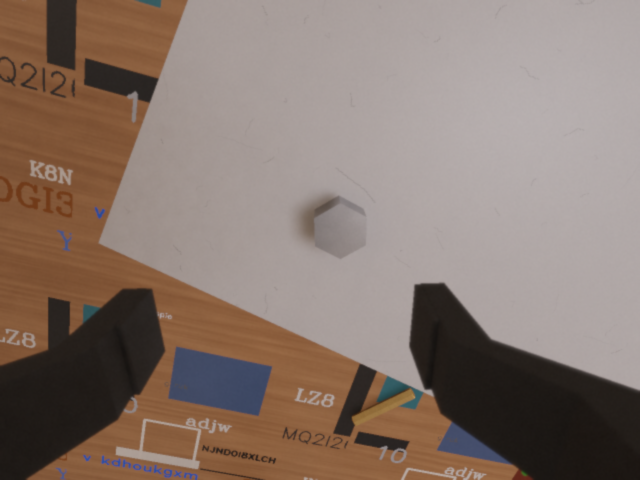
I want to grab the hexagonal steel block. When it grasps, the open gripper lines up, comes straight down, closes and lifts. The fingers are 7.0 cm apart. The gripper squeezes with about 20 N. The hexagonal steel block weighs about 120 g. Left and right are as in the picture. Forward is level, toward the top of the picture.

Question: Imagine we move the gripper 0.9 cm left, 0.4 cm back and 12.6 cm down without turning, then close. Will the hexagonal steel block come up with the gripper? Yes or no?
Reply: No

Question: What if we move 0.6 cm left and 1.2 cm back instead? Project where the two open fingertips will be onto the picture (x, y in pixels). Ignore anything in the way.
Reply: (145, 357) and (386, 352)

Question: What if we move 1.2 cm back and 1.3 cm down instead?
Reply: (181, 327) and (398, 323)

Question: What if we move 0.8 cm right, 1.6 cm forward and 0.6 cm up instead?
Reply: (171, 278) and (454, 273)

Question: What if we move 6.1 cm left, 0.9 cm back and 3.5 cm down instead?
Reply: (37, 286) and (224, 283)

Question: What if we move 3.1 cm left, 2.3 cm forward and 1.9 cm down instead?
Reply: (68, 220) and (301, 216)

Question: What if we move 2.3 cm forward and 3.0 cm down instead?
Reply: (184, 208) and (396, 204)

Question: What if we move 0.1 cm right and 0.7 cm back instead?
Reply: (167, 340) and (413, 335)
